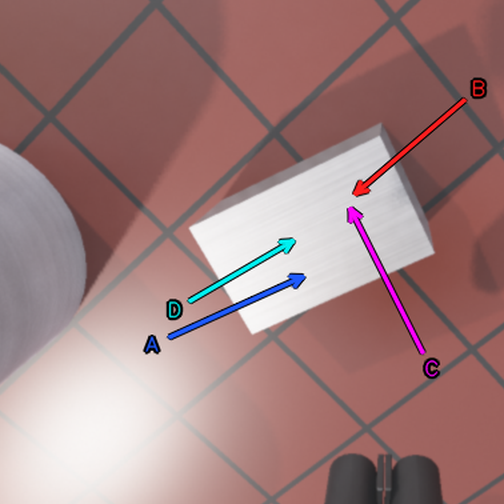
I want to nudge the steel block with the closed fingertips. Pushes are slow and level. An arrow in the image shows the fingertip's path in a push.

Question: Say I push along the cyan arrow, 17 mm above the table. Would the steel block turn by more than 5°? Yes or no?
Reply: No
